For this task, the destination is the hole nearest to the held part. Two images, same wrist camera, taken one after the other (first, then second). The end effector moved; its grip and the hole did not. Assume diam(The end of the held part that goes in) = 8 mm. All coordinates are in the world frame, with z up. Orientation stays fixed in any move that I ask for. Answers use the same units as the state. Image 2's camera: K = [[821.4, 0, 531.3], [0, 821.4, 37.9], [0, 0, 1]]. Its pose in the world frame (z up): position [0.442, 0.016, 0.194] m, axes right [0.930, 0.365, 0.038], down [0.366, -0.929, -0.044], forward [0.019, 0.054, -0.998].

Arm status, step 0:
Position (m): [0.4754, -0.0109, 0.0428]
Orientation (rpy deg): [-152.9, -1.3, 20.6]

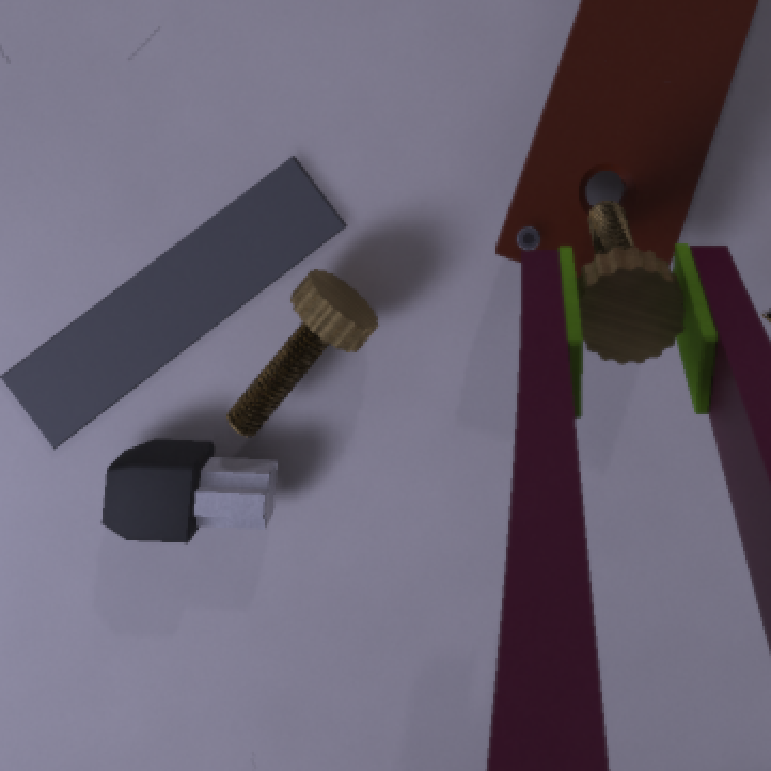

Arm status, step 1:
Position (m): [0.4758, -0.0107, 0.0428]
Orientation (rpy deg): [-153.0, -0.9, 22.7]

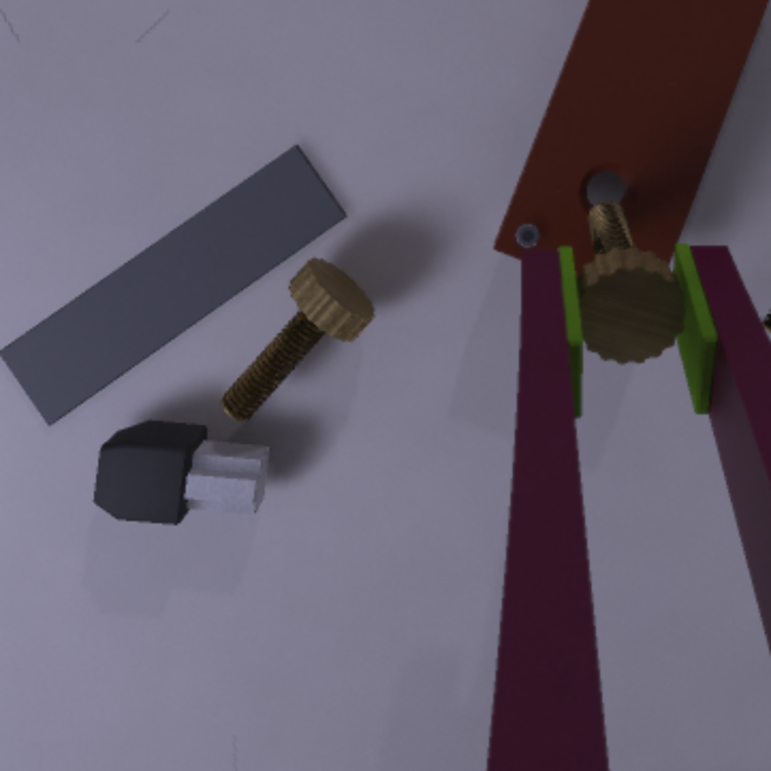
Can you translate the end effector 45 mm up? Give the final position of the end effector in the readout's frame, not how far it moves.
[0.4758, -0.0107, 0.0878]
